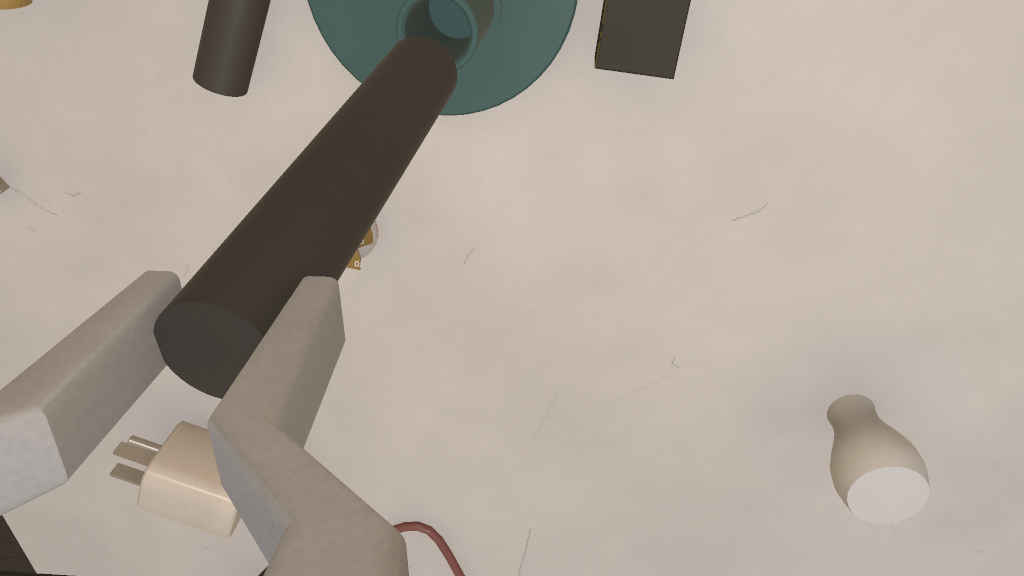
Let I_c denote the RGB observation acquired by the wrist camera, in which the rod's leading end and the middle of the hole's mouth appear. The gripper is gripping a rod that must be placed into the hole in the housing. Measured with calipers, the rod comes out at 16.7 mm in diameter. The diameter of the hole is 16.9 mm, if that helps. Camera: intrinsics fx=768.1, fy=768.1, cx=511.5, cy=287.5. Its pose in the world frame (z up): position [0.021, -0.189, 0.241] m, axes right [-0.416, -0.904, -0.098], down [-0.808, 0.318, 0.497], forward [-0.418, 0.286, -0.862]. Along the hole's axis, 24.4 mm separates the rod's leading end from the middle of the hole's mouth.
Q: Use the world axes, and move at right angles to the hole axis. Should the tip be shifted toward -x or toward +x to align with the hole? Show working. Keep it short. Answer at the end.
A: Move to the right ≈ -0.9 mm, along [-0.42, -0.91, 0.00]
Move toward the bottom of the picture ≈ -3.8 mm, along [-0.91, 0.42, 0.00]
x: -0.9 × -0.42 + -3.8 × -0.91 = 3.8 mm
Final answer: +x
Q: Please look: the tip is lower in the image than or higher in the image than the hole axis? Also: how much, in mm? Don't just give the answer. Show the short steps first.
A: Tip at [422, 72], hole at [436, 32]
Gap along the axis ≈ 24.4 mm
Pushed straight in, it lands at [440, 48]
Its miss has a component of 15.4 px toward the bottom of the picture
Scale that way ≈ 4.01 px/mm
Offset = 15.4 / 4.01 = 3.8 mm
Final answer: Lower, 3.8 mm
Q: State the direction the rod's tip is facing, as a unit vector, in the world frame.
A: [0.07, -0.12, -0.99]
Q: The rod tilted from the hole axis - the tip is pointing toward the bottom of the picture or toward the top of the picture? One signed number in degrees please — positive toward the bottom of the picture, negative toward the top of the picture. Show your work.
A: Tip at [422, 72]
50 mm back along its center line: [347, 174]
If it were straight, that would be at [364, 145]
The difference has a component of 30.8 px toward the bottom of the picture
At about 5.42 px/mm, that's 30.8 / 5.42 = 5.7 mm
Its rear end leans asin(5.7 / 50) = 7° that way, so its tip points toward the top of the picture
Final answer: -7
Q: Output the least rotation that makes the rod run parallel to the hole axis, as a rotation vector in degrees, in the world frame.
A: [7, 4, 0]
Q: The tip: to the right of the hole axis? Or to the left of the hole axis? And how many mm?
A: Right, 0.9 mm
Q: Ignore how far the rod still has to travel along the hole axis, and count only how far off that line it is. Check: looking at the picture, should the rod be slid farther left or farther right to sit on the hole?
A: Farther left
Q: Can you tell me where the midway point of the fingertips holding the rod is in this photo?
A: [245, 308]
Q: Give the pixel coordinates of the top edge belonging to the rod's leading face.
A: [418, 36]
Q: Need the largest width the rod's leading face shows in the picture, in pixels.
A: 75 px
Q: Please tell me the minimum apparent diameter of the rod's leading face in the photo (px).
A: 65 px
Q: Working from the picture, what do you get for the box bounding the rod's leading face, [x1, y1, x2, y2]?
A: [387, 36, 457, 106]
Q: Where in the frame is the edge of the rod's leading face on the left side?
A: [387, 70]
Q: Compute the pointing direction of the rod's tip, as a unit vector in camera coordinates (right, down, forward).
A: [0.17, -0.59, 0.79]
